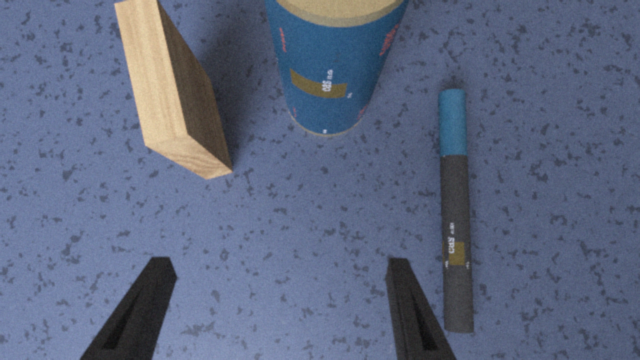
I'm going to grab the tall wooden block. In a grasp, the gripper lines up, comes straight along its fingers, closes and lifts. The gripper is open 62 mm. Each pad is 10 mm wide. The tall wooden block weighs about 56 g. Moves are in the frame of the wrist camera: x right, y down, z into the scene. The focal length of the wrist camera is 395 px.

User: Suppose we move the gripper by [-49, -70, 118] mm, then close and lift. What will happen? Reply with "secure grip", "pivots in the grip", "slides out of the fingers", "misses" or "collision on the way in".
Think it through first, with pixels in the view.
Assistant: Open fingertips: [164, 104] and [270, 105]
Their height above the table: 17 mm
Way in: clear.
The fingers overlap it by 57 mm from their tips.
Width at the pads: 18 mm
Once gripped, the pads press on it head-on.
Weight: about 56 g
Center of mass: [185, 104]
The pads can hold that.
Answer: secure grip

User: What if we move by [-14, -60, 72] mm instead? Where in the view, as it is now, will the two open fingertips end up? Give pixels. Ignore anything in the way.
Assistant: [199, 106] and [330, 107]

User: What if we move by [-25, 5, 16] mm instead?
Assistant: [117, 272] and [304, 273]

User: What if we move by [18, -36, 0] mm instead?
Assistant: [237, 141] and [450, 143]

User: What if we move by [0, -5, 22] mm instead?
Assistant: [197, 239] and [376, 241]
